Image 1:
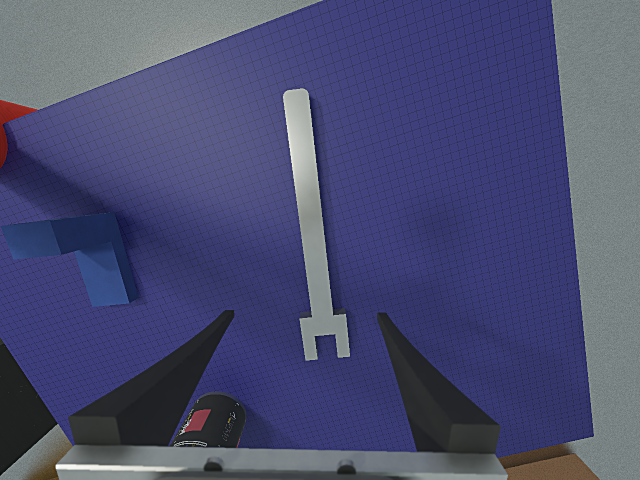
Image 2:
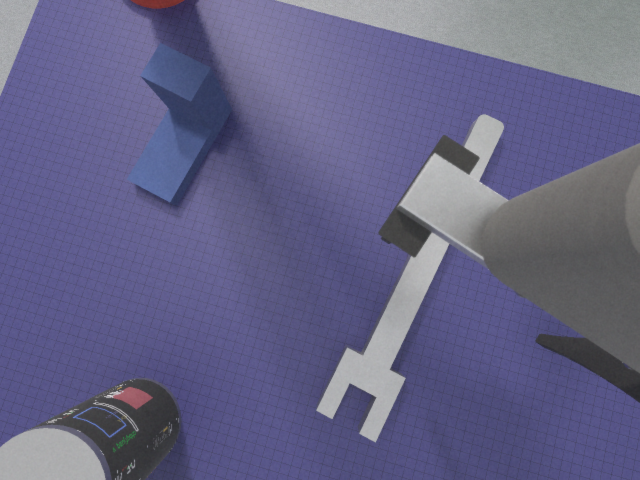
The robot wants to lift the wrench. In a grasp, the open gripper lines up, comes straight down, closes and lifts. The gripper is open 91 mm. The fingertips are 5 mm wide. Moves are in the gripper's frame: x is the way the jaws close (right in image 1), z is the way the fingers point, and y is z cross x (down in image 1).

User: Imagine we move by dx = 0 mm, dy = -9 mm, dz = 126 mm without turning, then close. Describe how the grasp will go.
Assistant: It's held firmly, and lifts cleanly.
